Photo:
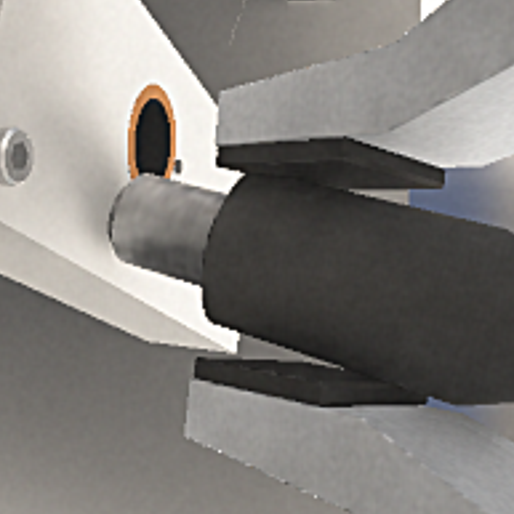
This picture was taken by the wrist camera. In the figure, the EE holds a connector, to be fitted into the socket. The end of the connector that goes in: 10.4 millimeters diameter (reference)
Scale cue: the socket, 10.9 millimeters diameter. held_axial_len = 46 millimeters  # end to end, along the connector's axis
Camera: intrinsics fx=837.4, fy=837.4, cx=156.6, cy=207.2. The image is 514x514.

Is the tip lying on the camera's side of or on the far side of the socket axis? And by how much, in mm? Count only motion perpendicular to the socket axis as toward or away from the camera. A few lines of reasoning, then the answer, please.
Tip at [125, 215], socket at [153, 143]
Gap along the axis ≈ 0.8 mm
Pushed straight in, it lands at [119, 214]
Its miss has a component of 30.5 px towards the camera
Scale that way ≈ 3.65 px/mm
Offset = 30.5 / 3.65 = 8.4 mm
=> 8.4 mm to the camera's side

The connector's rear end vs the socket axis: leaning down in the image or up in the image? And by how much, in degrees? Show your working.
Tip at [125, 215]
30 mm back along its center line: [388, 290]
If it were straight, that would be at [399, 234]
The difference has a component of 55.0 px down in the image
At about 10.23 px/mm, that's 55.0 / 10.23 = 5.4 mm
Its rear end leans asin(5.4 / 30) = 10° that way, so its tip points up in the image
=> 10° down
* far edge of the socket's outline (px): [170, 145]
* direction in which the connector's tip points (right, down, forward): [-0.86, -0.24, 0.44]
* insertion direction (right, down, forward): [-0.91, -0.06, 0.41]
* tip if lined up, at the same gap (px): [159, 143]
